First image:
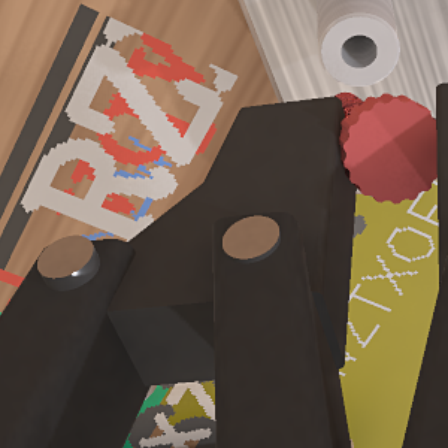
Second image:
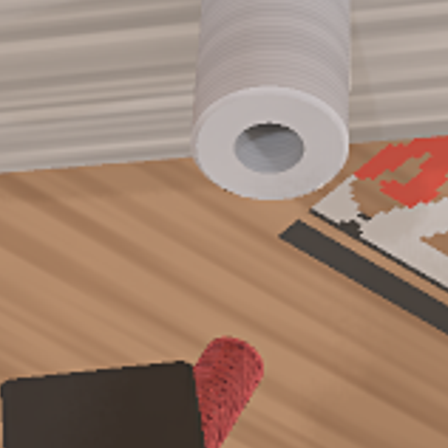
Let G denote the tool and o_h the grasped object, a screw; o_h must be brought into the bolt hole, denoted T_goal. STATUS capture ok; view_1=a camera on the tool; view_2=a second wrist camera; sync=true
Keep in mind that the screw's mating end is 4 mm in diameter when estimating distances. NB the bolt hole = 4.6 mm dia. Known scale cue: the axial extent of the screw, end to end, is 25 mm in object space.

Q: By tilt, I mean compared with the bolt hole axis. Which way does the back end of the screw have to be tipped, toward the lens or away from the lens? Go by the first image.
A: Away from the lens
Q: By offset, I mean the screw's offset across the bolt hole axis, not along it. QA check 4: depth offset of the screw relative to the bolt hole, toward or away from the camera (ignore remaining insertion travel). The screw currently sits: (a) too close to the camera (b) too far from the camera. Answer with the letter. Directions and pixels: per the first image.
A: a
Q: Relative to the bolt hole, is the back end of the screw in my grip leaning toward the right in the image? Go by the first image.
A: Yes
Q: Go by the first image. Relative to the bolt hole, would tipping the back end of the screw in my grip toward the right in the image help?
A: No
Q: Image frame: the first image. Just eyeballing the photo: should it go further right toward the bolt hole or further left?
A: It should go further right.
